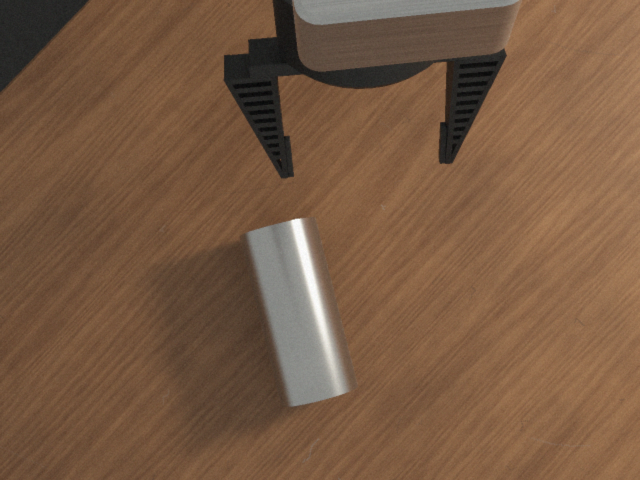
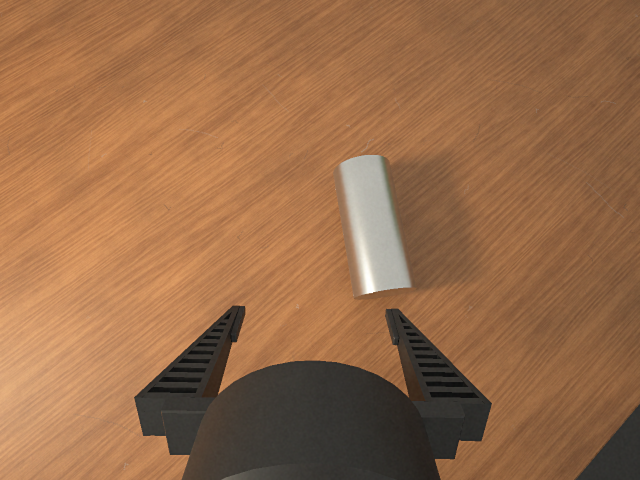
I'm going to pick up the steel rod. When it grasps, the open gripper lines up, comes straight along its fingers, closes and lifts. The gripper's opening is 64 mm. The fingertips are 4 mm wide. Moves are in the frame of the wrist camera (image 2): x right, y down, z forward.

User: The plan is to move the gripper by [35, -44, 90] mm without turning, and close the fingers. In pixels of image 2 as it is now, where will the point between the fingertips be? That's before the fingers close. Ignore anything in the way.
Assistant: [366, 223]

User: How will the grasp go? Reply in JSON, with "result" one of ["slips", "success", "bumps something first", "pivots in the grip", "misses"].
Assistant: {"result": "success"}

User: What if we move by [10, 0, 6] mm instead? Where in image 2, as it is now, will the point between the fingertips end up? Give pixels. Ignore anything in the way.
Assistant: [336, 308]

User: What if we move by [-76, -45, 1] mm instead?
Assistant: [150, 212]
